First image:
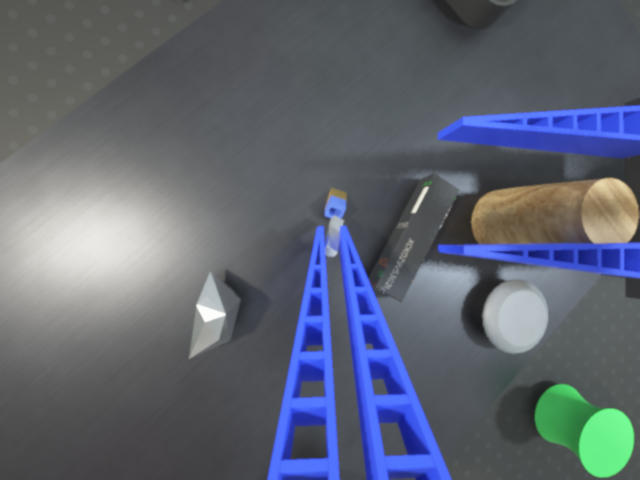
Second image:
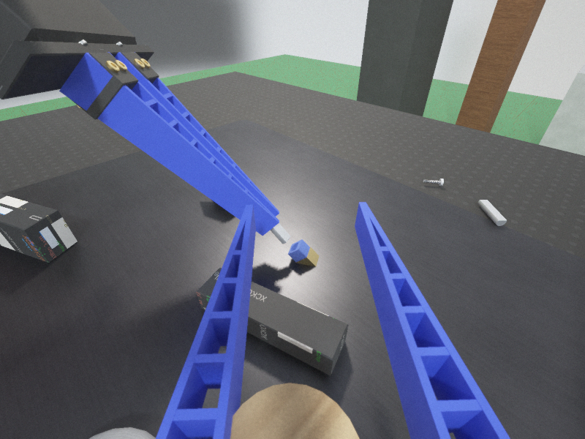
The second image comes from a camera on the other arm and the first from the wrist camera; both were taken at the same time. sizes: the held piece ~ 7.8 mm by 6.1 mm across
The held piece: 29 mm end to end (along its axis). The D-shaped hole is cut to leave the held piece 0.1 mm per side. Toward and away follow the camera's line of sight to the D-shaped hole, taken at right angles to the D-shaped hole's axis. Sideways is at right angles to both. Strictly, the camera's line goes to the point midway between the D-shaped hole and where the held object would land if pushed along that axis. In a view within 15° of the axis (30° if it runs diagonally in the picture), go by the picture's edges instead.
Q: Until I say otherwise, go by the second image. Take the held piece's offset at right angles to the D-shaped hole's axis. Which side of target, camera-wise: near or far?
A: Near.

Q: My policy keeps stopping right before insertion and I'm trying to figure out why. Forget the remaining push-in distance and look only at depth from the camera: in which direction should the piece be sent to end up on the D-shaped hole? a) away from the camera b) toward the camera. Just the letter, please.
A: a

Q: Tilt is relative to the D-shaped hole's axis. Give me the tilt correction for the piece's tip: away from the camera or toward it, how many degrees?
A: Away from the camera, 6°

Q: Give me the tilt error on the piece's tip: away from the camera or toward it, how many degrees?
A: Toward the camera, 6°

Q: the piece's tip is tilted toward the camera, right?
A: yes
